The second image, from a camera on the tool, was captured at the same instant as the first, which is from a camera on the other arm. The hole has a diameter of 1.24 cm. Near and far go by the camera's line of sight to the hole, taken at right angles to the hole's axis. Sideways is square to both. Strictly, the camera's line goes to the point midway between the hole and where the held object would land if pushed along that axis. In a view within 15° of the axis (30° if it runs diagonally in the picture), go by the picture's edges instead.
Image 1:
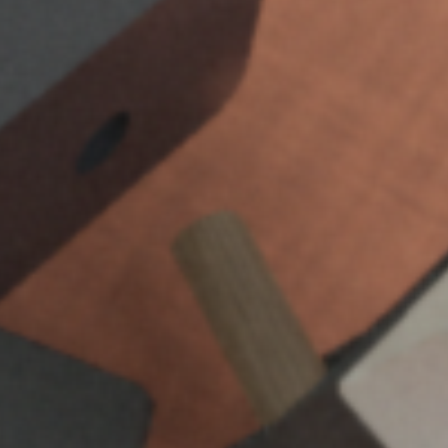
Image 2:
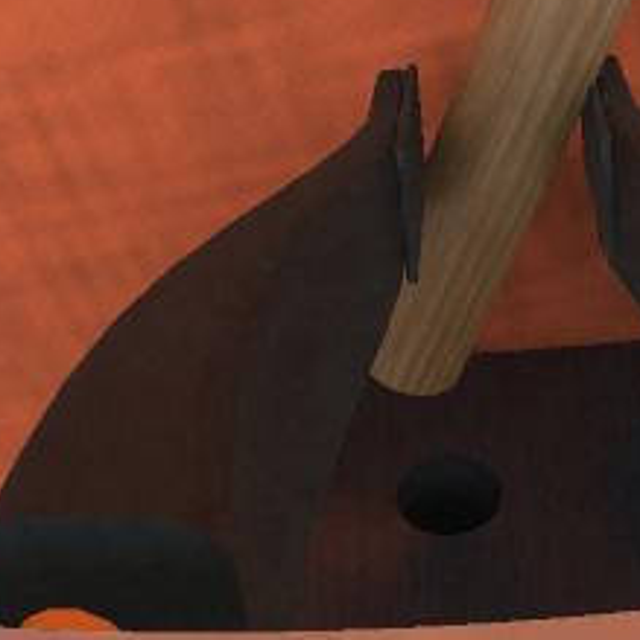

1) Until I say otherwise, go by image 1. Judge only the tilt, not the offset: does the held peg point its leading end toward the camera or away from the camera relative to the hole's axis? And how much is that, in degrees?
11° away
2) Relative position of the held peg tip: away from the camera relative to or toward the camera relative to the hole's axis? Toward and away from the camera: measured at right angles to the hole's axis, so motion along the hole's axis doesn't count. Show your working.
Image 1: leading end at [207, 234], hole at [103, 142]
Image 2: leading end at [408, 355], hole at [448, 494]
Let g be the gap along the axis, d the offset away from image 1's camera, and s the offset downward in image 1
s ≈ -0.2 mm
In image 1 it looks 19.7 mm out along the axis: 0.95 g + 0.31 d = 19.7
In image 2 it looks 15.9 mm out along the axis: 0.64 g + 0.71 d + 0.3 s = 15.9
Solving: g = 19.0 mm, d = 5.4 mm
Answer: away
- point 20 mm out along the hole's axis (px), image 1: [204, 234]
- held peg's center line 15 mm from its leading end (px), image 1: [255, 326]
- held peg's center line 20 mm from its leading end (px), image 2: [464, 223]
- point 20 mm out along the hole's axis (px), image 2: [431, 376]
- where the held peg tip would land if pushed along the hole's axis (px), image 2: [426, 467]
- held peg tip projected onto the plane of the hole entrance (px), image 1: [112, 149]
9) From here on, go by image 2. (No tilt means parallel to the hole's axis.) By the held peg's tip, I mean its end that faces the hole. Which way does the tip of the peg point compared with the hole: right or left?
Left
